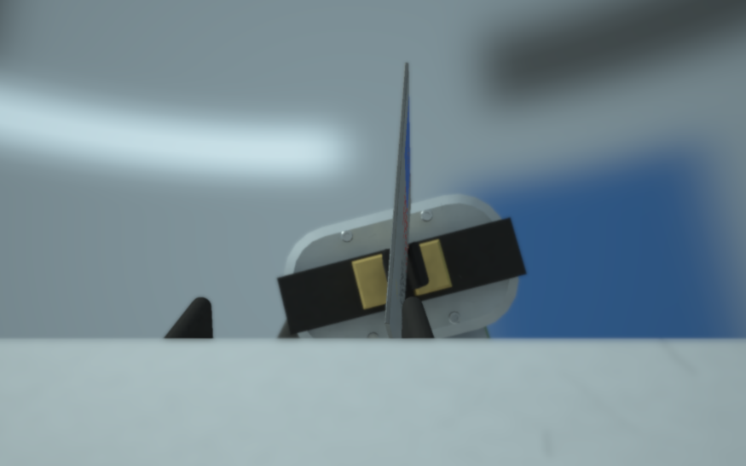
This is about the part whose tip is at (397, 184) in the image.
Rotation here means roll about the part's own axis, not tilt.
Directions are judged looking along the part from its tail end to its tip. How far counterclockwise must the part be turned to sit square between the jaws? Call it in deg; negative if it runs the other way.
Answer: -19

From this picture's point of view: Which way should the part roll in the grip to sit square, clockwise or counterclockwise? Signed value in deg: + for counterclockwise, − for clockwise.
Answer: +19

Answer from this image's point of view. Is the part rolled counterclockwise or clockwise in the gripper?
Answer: Clockwise

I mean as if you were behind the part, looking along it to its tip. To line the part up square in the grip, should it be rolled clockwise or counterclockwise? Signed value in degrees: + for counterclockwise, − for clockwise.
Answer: -19
